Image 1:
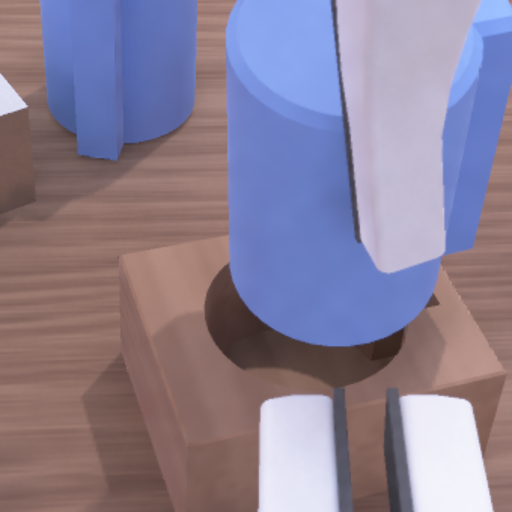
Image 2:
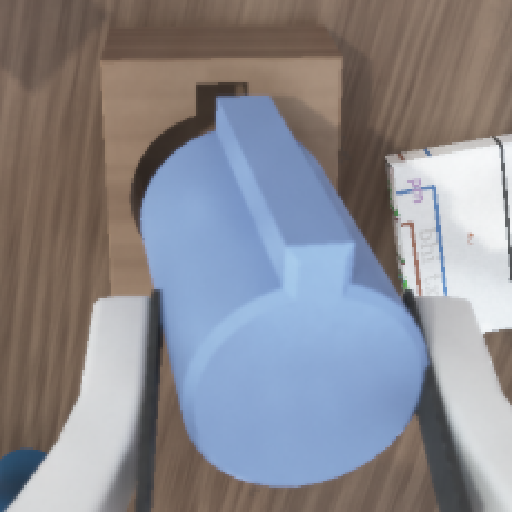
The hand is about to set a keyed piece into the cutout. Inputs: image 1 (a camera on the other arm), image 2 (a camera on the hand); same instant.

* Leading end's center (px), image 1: (333, 262)
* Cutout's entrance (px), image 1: (306, 310)
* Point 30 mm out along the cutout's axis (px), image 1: (325, 148)
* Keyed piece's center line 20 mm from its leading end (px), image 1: (342, 168)
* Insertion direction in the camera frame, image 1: [-0.06, 0.73, 0.69]
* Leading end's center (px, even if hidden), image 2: (235, 210)
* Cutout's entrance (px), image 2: (222, 199)
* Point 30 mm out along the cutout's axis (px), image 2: (230, 286)
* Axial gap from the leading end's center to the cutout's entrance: 10.5 mm
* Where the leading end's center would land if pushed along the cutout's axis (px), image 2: (232, 184)
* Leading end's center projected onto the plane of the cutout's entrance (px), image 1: (326, 315)
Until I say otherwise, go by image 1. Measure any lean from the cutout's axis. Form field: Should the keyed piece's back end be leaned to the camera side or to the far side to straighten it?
The back end should be leaned 10° to the far side.
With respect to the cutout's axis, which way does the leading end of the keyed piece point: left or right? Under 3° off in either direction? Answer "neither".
neither
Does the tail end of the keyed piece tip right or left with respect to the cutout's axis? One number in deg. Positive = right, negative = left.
-1
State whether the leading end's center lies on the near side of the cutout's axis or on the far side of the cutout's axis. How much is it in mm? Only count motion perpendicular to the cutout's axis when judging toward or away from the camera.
Near side, 0.4 mm
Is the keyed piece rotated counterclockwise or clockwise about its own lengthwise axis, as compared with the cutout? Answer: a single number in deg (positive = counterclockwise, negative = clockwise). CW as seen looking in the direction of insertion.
-2
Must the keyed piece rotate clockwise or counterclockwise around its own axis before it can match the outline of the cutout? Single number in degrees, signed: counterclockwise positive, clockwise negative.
2
